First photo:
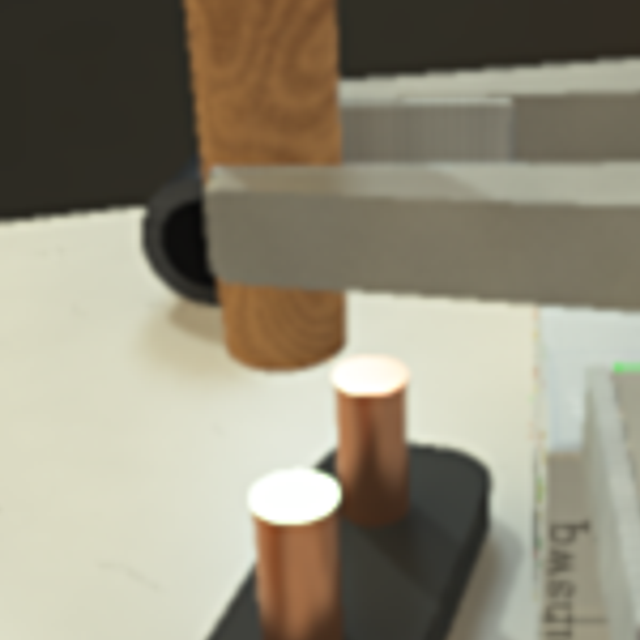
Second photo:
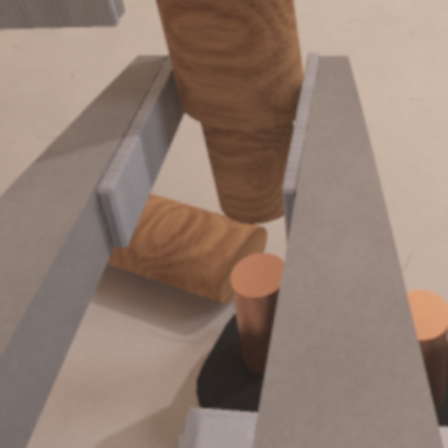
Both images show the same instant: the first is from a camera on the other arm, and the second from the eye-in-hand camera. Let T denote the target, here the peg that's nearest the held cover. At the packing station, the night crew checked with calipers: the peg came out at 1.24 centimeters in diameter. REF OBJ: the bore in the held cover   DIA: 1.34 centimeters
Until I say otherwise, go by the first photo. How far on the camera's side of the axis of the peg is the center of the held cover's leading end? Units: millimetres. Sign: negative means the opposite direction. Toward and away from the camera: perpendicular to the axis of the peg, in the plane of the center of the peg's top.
-3
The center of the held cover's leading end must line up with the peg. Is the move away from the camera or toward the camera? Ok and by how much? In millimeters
Toward, 3 mm
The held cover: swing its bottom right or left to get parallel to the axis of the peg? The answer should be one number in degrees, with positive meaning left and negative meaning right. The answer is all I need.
0
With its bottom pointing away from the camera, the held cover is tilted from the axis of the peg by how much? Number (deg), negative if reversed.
3
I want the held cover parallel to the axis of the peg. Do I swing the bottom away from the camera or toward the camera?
Toward
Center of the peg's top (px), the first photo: (294, 495)
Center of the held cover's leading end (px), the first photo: (287, 342)
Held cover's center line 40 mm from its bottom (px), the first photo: (267, 60)
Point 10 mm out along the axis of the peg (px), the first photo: (290, 436)
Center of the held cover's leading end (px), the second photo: (261, 195)
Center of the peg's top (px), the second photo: (258, 274)
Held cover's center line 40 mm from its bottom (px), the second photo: (229, 23)
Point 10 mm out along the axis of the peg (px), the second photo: (254, 242)
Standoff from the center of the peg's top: 24 mm
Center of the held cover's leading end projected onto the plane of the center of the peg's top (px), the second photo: (271, 274)
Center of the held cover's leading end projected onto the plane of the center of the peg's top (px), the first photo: (296, 485)
